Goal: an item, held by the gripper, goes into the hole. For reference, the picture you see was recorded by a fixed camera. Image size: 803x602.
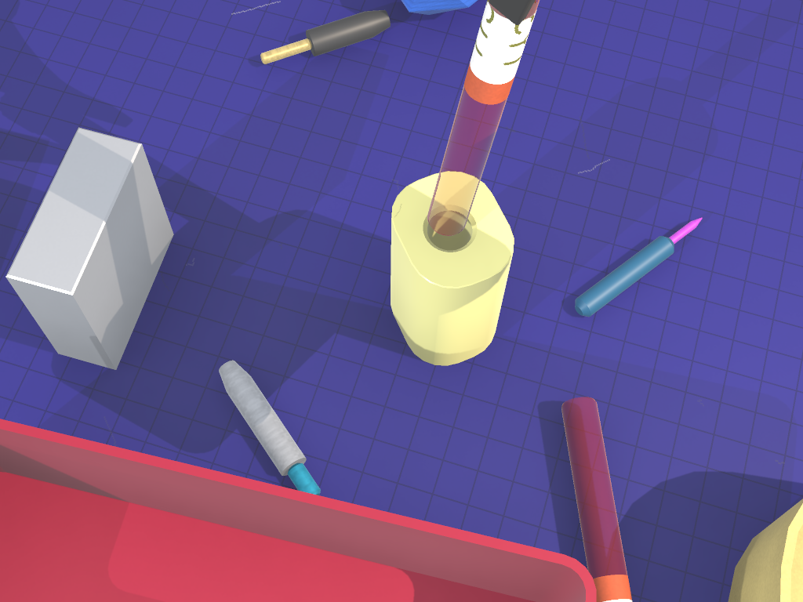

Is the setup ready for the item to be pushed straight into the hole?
Not yet. Tilt the item's top 6.8° to the left and 9.1° toward the viewer, pivoting on its tip. Shift the item 1.2 mm to the right and 0.8 mm toward the viewer. Then guide it straight in.
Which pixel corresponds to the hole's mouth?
(450, 228)
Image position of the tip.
(446, 221)
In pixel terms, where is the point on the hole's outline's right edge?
(472, 230)
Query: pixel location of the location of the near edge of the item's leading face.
(444, 235)
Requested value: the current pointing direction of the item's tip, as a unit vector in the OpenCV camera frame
[-0.15, 0.55, 0.82]
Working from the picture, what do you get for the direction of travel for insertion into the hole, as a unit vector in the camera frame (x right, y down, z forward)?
[-0.01, 0.43, 0.90]
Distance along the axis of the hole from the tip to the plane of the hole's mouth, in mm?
2.2 mm
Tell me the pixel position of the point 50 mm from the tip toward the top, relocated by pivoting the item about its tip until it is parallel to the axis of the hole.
(456, 116)
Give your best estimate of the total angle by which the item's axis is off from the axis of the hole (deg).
11.3°
